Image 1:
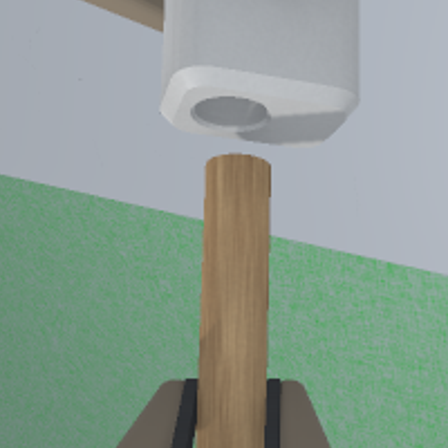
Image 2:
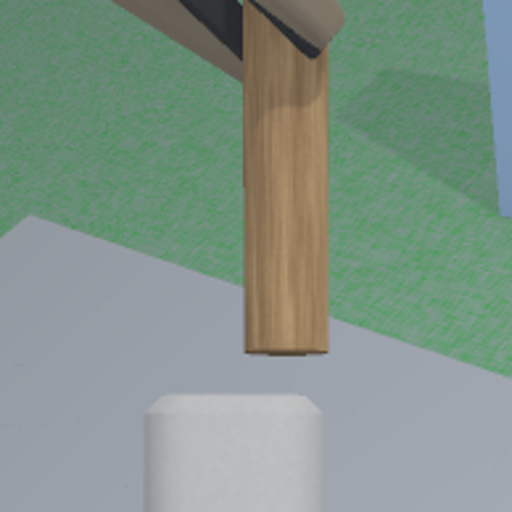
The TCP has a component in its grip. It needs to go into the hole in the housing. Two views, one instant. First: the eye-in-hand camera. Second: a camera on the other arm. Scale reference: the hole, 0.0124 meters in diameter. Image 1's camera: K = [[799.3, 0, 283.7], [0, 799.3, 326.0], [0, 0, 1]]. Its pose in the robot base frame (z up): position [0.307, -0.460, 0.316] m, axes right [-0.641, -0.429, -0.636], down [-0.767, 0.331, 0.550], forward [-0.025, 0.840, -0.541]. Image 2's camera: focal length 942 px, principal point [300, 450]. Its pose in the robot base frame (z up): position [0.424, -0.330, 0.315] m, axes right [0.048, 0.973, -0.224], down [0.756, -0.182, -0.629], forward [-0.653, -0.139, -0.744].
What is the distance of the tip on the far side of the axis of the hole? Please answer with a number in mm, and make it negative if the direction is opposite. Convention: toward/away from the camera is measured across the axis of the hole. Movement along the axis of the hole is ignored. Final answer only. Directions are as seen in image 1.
7.4
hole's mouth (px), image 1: [231, 115]
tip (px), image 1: [238, 166]
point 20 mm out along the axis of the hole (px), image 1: [227, 228]
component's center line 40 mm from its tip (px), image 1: [232, 391]
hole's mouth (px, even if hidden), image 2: [234, 397]
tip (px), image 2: [286, 352]
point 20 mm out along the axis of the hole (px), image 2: [234, 246]
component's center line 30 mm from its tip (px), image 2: [286, 131]
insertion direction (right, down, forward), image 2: [0.00, 1.00, 0.02]
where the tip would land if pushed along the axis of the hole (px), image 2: [286, 397]
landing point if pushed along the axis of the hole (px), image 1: [239, 133]
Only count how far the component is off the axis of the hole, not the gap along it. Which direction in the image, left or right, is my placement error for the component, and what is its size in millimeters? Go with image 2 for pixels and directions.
Right, 7.0 mm
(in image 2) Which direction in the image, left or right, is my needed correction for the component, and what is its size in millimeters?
Left, 7.0 mm
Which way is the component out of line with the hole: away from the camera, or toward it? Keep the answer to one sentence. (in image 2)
It is out of line away from the camera.
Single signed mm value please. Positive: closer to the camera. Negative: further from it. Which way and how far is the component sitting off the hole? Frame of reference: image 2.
-2.9
